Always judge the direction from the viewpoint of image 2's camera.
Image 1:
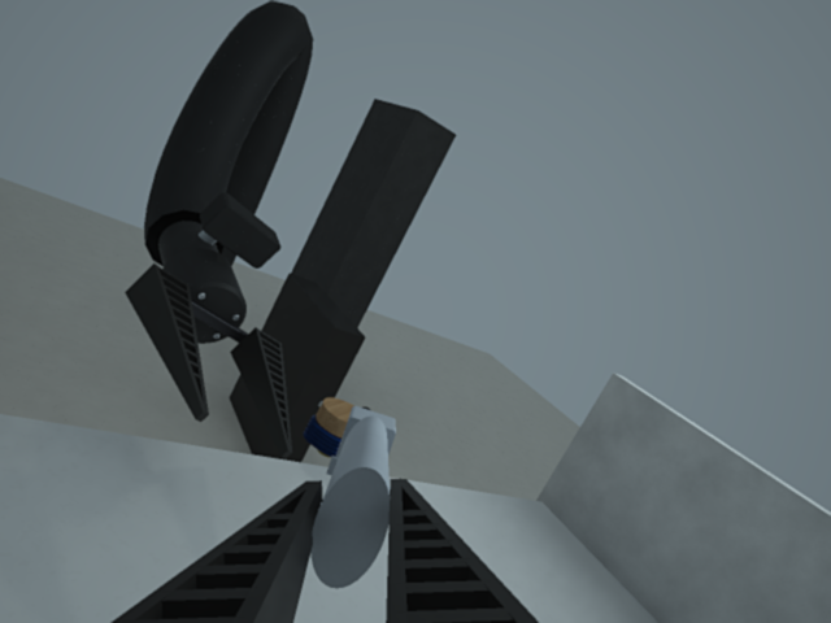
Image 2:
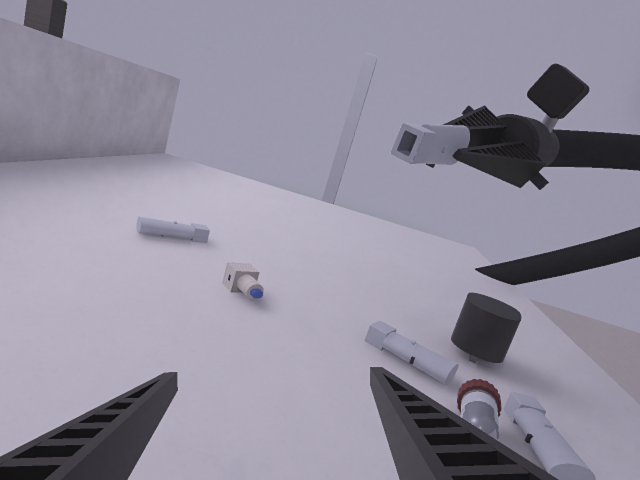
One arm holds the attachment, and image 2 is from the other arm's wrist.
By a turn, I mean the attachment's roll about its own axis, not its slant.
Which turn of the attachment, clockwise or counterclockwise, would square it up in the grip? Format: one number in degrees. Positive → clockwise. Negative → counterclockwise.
+19
